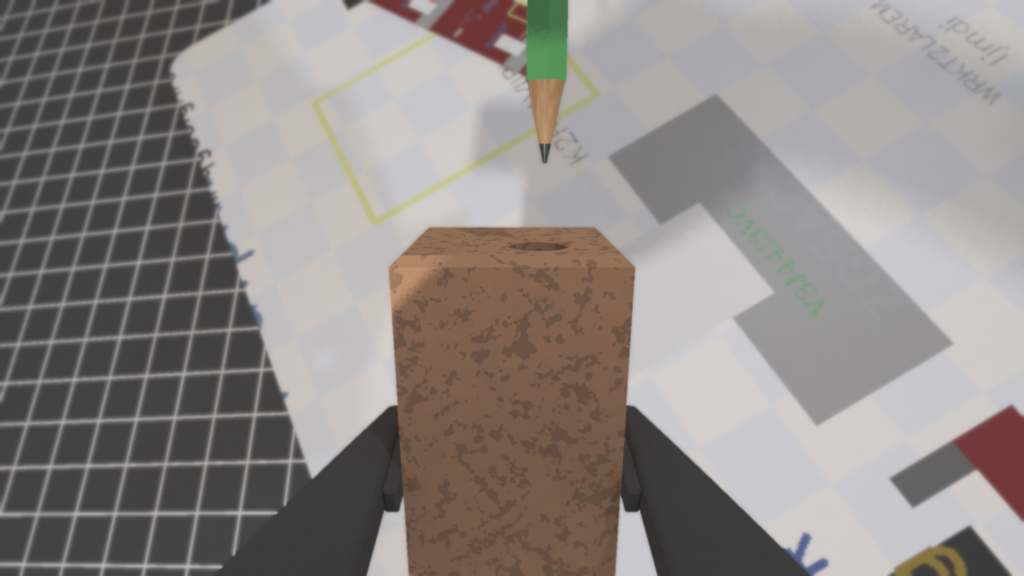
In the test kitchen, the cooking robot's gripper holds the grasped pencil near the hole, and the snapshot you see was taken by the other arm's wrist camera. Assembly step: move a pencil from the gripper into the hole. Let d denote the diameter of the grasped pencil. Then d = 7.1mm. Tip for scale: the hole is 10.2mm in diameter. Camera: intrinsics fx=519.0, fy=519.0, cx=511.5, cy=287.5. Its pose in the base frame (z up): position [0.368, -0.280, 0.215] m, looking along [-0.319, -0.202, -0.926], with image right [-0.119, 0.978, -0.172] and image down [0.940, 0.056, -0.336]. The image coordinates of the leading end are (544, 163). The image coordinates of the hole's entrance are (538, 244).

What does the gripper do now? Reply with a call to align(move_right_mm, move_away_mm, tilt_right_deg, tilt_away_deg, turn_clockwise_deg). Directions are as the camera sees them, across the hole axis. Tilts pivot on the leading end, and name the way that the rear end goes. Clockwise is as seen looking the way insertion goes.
align(-0.9, -0.1, 0, 0, 0)
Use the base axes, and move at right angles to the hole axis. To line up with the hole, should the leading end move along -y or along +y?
-y
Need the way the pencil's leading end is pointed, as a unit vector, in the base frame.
[0.82, 0.00, -0.57]
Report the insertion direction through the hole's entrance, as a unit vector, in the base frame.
[0.82, 0.00, -0.57]
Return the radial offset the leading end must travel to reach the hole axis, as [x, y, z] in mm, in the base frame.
[0.1, -0.9, 0.2]
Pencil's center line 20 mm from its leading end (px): (546, 30)
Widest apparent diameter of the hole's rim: 59 px
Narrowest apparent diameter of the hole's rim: 11 px
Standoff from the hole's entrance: 13.6 mm
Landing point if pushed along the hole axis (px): (543, 244)
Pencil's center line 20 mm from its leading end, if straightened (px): (546, 30)
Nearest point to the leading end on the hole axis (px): (539, 163)
